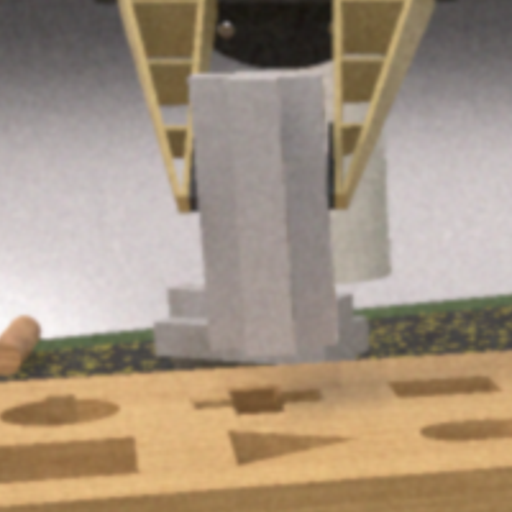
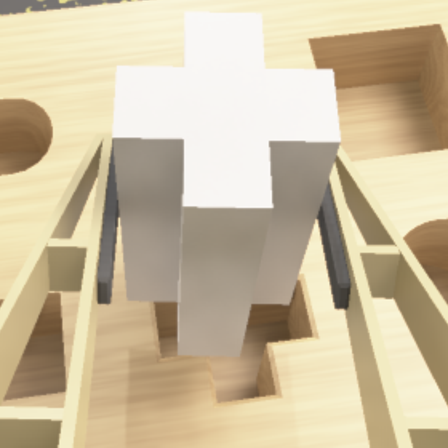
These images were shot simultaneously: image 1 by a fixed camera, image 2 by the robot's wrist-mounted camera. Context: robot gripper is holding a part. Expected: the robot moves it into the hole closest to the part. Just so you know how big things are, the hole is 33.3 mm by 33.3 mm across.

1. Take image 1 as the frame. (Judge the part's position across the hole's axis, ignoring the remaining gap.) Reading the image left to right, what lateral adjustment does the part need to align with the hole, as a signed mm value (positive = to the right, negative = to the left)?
-6 mm
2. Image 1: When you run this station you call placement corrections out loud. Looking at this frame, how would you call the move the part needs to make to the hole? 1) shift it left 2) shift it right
1
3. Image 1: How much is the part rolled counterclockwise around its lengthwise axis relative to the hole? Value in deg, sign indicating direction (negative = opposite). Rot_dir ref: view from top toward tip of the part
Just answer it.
-9
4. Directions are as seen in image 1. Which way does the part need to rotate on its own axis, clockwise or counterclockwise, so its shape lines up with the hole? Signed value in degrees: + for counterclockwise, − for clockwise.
9
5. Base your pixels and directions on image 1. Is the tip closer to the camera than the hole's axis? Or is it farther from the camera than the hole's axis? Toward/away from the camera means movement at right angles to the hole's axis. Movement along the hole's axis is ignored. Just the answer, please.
closer
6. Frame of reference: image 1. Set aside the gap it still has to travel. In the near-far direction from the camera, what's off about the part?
It's too near the camera.
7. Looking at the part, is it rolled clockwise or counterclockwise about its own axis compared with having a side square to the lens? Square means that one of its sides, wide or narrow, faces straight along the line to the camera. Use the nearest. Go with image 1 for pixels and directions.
clockwise
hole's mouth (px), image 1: (257, 399)
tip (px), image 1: (274, 342)
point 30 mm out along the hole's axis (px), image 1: (249, 289)
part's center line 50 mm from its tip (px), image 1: (261, 151)
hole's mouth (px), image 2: (232, 316)
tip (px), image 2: (207, 273)
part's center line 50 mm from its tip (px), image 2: (219, 162)
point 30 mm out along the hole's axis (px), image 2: (241, 265)
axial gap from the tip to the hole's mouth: 16 mm
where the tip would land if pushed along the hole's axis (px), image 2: (205, 299)
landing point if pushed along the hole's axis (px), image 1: (278, 401)
